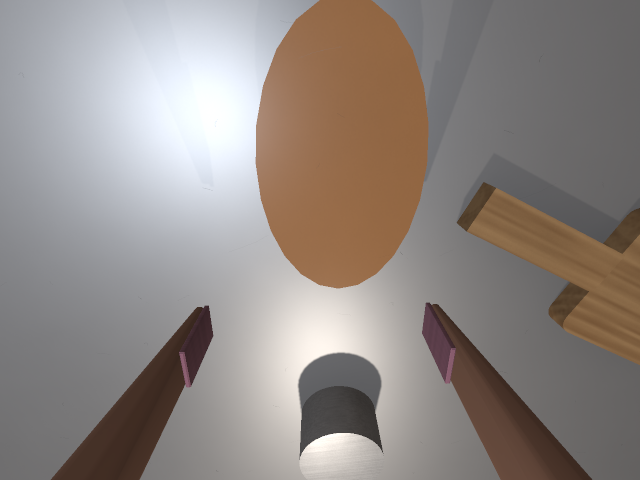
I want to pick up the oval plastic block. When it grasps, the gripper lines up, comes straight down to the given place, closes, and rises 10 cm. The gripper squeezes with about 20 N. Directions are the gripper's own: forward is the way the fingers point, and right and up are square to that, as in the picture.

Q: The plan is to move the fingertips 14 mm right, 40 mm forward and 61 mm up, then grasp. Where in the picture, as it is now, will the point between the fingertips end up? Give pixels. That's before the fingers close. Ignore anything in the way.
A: (343, 167)

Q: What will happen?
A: It's held firmly, and lifts cleanly.

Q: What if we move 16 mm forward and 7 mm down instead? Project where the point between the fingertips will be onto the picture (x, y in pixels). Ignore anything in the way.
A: (317, 312)

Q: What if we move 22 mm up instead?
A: (317, 275)

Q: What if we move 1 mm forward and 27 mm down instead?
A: (318, 365)

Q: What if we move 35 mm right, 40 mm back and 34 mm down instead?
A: (411, 455)

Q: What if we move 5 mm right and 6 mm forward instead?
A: (329, 310)

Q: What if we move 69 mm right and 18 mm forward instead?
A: (455, 295)

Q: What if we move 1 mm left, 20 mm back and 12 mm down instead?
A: (317, 372)

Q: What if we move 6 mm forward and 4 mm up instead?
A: (317, 303)
